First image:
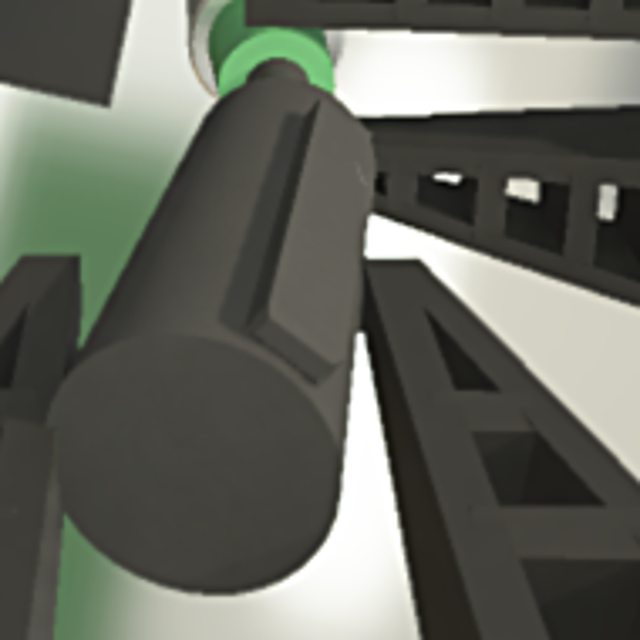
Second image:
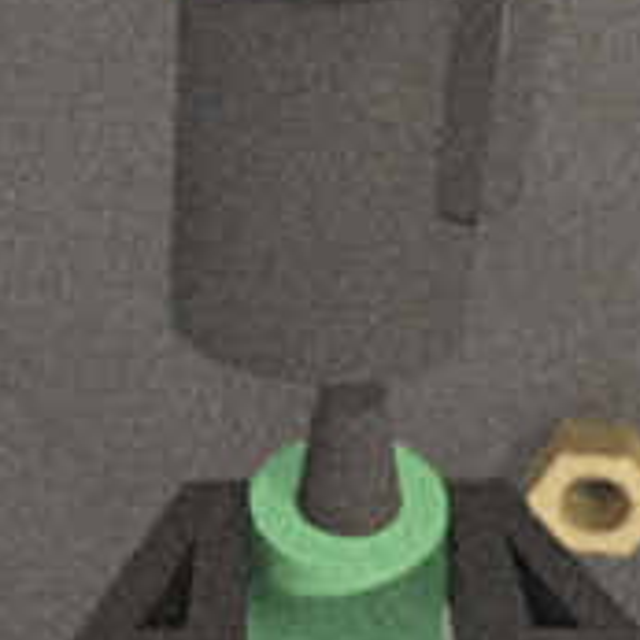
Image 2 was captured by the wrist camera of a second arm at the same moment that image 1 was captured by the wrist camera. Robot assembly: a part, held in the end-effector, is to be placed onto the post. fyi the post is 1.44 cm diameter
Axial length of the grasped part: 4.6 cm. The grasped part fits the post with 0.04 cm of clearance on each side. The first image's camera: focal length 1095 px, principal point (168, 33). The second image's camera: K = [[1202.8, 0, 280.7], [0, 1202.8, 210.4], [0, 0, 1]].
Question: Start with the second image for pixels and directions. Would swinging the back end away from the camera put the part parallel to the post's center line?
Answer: No
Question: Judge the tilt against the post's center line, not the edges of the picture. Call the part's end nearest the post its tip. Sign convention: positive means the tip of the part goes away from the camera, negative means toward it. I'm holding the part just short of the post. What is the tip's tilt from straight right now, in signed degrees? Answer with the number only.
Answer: -13
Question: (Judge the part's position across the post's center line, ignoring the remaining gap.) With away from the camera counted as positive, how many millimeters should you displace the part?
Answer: -0.6 mm
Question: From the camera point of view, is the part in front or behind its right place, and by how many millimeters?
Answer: Behind, 0.6 mm
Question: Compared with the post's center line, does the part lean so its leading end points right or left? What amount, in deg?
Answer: 3 degrees left
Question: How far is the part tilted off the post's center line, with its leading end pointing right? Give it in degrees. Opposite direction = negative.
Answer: -3
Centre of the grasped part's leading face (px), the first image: (282, 163)
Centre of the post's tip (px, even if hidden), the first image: (285, 121)
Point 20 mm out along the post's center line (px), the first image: (308, 218)
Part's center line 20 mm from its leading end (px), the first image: (253, 258)
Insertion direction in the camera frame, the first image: [0.00, -0.34, 0.94]
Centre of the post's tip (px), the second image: (352, 391)
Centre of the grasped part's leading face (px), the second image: (316, 321)
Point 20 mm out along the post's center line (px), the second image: (361, 102)
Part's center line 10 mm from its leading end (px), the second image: (327, 164)
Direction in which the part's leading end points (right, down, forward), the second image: [-0.06, 0.95, 0.31]
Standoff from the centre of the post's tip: 4.9 mm
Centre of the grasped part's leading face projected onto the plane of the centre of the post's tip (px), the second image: (315, 384)
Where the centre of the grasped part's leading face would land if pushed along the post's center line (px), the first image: (277, 142)
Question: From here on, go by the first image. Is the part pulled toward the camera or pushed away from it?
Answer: pushed
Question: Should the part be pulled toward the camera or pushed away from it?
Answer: pulled
